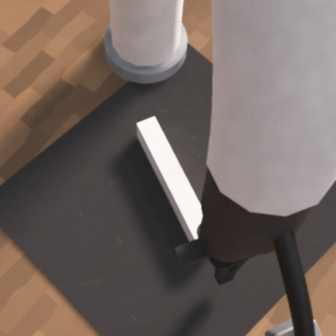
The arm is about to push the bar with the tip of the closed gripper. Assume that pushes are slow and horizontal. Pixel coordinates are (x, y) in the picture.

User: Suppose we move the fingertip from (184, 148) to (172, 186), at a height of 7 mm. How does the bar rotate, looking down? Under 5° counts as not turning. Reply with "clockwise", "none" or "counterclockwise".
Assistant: counterclockwise
